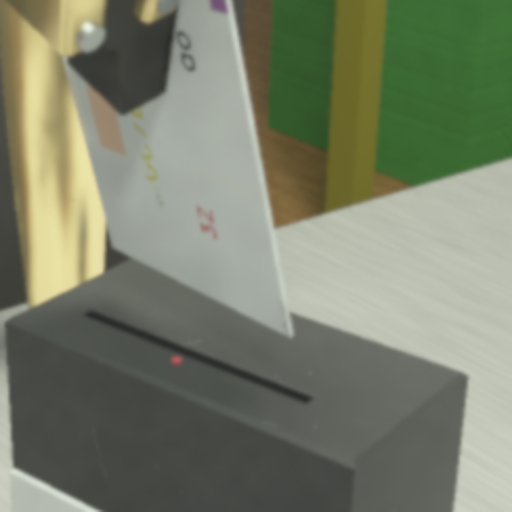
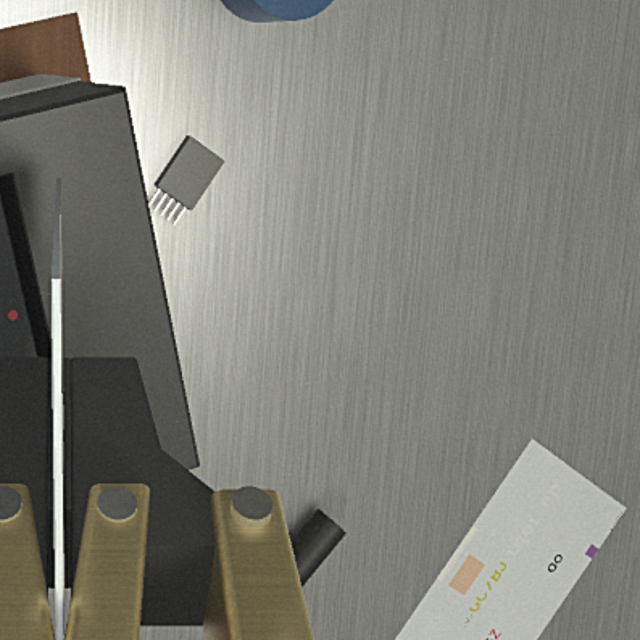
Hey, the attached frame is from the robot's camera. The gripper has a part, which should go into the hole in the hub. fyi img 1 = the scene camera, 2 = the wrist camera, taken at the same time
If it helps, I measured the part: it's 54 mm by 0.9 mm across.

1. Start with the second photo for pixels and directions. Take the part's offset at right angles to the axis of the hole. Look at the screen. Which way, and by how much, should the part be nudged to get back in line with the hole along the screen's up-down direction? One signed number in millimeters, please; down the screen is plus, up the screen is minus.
+1 mm
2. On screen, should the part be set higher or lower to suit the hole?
lower
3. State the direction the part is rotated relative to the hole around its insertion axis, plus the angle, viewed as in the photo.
clockwise, 12°
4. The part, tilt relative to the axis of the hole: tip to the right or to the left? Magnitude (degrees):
14° right
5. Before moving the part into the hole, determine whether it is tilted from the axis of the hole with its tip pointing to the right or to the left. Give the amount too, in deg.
14° right
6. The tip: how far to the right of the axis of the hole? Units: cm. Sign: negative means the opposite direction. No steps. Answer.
0.2
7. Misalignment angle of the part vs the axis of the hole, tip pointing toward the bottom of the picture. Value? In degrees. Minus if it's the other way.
1
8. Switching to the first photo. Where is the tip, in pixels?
(196, 288)
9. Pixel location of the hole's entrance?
(191, 352)
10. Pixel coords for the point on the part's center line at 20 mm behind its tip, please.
(176, 202)
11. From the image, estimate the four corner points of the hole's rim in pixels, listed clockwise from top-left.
(82, 314), (92, 309), (315, 395), (305, 402)
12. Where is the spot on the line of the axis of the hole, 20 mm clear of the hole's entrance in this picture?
(192, 261)
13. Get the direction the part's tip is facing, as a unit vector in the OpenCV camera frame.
[0.20, 0.83, 0.51]
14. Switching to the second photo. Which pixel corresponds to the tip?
(60, 318)
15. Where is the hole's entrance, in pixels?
(34, 308)
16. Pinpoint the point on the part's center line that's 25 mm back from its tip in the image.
(59, 357)
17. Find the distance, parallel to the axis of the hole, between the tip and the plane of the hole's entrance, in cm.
1.3 cm
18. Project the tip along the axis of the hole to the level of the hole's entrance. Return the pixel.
(44, 301)
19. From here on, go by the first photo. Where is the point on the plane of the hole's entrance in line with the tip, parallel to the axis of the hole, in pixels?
(195, 346)
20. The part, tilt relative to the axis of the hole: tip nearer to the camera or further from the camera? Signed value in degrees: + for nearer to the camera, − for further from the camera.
-8
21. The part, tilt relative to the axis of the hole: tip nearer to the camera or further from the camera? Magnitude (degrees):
8° further
